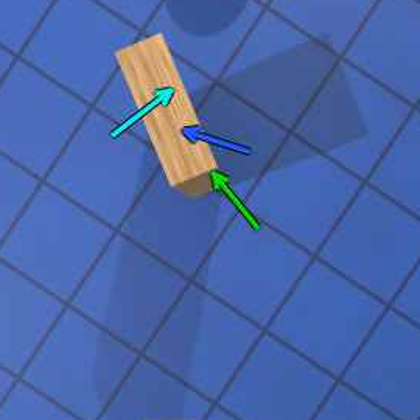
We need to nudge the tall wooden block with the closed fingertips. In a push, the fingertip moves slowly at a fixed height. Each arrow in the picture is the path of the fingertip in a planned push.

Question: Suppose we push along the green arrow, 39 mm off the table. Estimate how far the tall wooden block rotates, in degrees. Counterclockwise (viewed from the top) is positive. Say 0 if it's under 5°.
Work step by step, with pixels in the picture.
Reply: The push goes from (257, 227) to (214, 174).
In the picture, it goes mostly up.
The center of mass is at (179, 132). Projected to the push's height, it's at (183, 137).
The push's line passes through the center of mass.
Pushing up, through the center of mass, slides it with almost no turn.
Answer: 0
